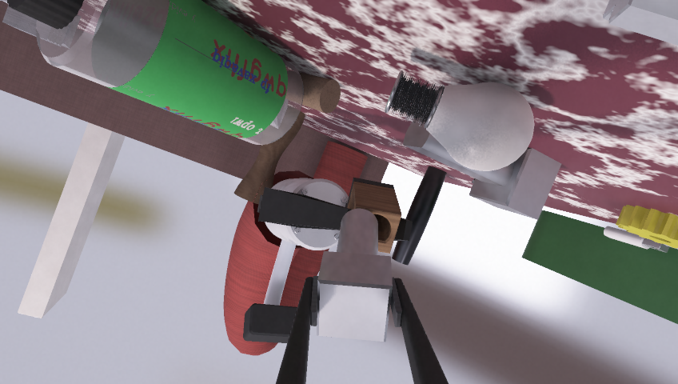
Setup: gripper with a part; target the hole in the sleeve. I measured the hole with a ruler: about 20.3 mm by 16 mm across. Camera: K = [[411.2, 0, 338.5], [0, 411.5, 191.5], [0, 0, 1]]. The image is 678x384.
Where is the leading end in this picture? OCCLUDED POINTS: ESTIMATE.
(359, 225)
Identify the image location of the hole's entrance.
(373, 230)
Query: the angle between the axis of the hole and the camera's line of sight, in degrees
31°
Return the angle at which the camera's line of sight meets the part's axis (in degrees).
30°
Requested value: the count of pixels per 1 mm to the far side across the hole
1.5
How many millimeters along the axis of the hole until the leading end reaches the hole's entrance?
7.1 mm
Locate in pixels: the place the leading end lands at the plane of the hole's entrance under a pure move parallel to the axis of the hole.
(358, 218)
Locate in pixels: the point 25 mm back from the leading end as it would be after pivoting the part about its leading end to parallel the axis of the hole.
(361, 250)
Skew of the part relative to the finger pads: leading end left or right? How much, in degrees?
right, 5°
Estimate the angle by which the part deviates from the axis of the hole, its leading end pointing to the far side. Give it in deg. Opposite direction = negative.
1
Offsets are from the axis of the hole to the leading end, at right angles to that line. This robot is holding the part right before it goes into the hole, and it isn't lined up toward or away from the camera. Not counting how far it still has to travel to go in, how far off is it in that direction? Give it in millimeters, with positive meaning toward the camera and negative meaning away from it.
+8.8 mm
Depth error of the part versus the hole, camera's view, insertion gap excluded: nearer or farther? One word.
nearer
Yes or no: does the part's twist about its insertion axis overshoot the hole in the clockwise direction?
No
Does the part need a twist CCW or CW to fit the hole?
It needs a 10° twist CW.
